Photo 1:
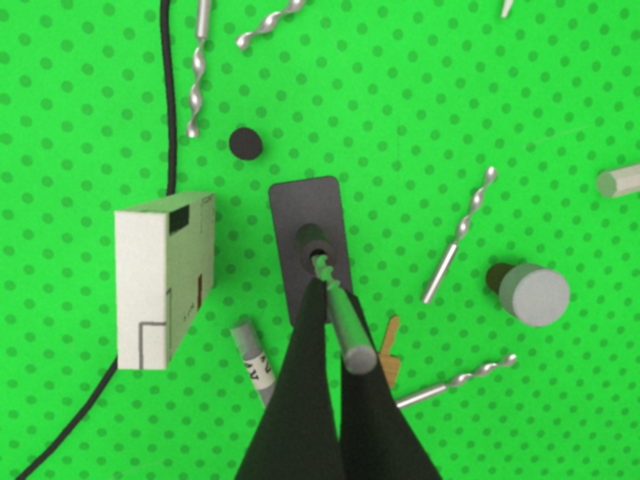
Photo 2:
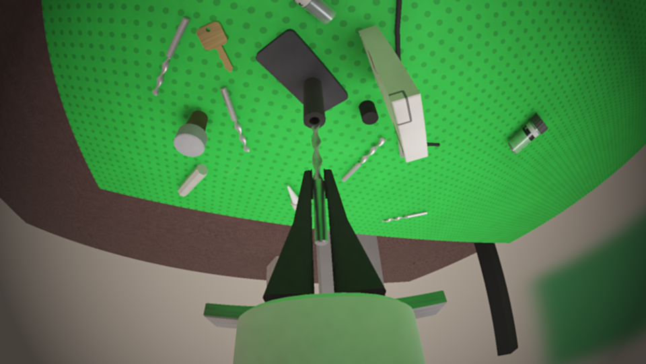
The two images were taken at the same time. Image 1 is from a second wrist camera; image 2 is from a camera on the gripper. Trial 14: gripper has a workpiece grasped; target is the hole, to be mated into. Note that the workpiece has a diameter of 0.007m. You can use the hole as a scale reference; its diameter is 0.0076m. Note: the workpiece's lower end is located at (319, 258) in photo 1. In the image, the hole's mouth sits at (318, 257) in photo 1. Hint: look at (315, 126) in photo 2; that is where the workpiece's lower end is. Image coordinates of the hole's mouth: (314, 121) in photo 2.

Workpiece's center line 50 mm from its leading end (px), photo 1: (335, 298)
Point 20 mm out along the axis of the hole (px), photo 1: (323, 269)
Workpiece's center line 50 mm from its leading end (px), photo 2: (318, 182)
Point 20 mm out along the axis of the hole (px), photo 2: (315, 140)
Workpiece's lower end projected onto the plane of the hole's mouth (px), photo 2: (315, 121)
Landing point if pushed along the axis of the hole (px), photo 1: (318, 255)
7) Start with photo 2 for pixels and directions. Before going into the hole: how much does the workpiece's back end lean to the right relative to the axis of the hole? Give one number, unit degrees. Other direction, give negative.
-1
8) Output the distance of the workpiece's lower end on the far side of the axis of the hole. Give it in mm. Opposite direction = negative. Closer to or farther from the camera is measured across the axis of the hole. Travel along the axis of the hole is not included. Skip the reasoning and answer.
1
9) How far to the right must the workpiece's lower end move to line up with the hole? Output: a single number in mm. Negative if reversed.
-1
